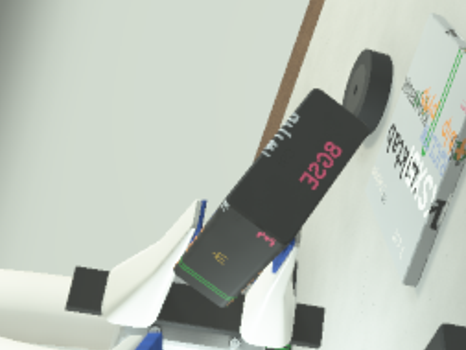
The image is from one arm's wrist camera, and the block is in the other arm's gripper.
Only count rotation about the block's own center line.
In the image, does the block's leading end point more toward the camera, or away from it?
Toward
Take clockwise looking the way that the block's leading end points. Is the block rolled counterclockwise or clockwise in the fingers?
Counterclockwise
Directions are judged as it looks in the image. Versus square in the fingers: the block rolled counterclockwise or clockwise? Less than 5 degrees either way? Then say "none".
Clockwise
